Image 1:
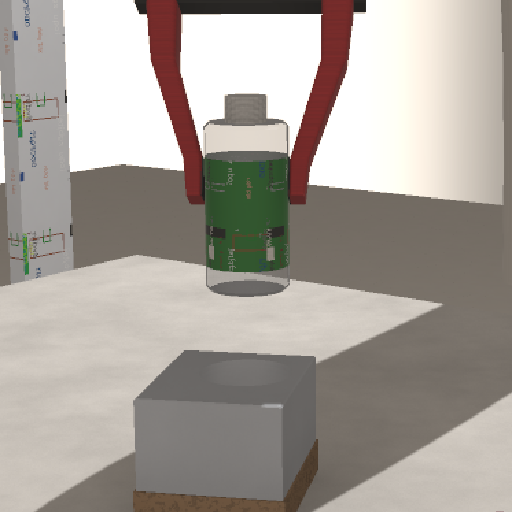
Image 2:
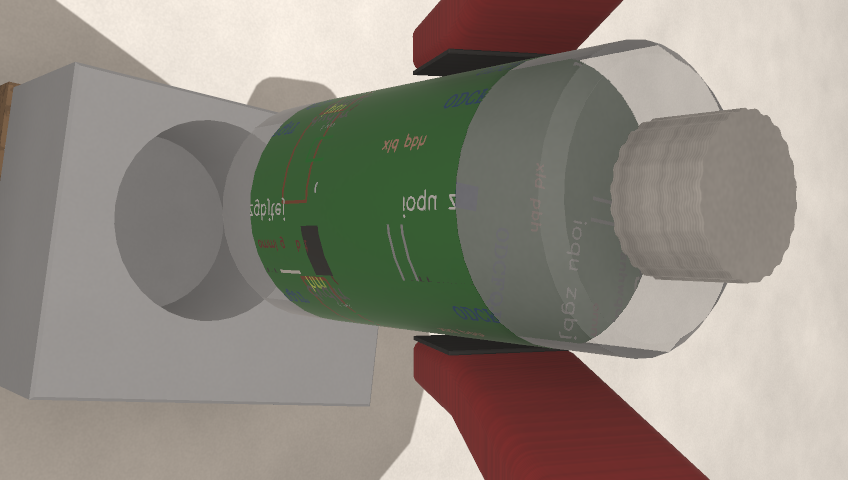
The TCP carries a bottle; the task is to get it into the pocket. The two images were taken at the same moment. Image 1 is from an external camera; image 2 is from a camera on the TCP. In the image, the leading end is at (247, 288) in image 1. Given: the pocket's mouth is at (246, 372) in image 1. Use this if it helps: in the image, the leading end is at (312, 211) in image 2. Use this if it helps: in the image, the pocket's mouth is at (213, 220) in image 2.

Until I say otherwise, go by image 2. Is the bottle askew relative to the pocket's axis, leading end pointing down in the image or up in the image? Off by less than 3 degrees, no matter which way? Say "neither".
neither
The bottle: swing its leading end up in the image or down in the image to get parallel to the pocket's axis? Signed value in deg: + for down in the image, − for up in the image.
0
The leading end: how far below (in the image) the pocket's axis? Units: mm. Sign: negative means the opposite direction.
-1.4
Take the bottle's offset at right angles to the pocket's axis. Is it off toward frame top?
Yes
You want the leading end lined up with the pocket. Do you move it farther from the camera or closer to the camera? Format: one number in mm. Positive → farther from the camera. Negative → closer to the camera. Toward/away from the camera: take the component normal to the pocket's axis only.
0.1
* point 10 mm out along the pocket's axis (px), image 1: (245, 352)
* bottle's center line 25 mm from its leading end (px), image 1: (247, 236)
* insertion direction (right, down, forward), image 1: [0.01, 0.98, 0.20]
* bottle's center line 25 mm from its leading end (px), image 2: (393, 208)
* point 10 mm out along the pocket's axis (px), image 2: (234, 220)
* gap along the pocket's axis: 41.3 mm
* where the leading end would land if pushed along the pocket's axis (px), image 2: (212, 214)
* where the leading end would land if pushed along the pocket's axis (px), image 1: (249, 372)
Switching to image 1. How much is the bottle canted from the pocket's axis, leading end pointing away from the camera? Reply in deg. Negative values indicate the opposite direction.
0
